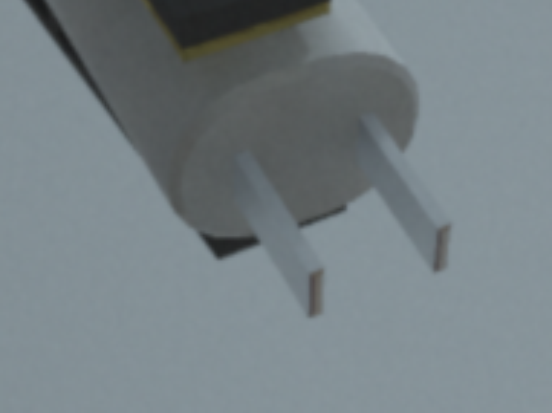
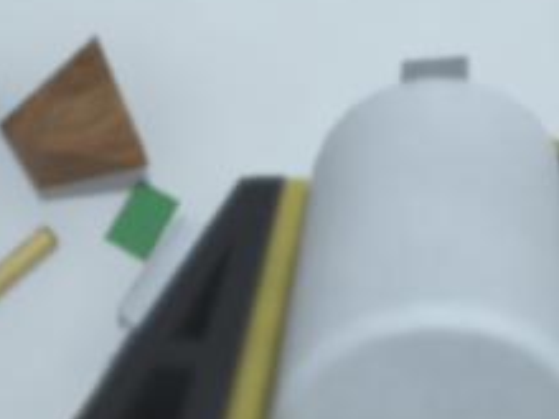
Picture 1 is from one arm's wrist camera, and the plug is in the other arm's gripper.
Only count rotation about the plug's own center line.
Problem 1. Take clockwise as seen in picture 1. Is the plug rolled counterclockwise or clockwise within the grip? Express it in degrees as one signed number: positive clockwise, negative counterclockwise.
+4

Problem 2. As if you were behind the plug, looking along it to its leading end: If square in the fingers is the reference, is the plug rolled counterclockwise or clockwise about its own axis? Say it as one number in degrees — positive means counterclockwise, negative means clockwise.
+4

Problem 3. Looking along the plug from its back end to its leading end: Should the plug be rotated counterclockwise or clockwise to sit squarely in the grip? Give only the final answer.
clockwise
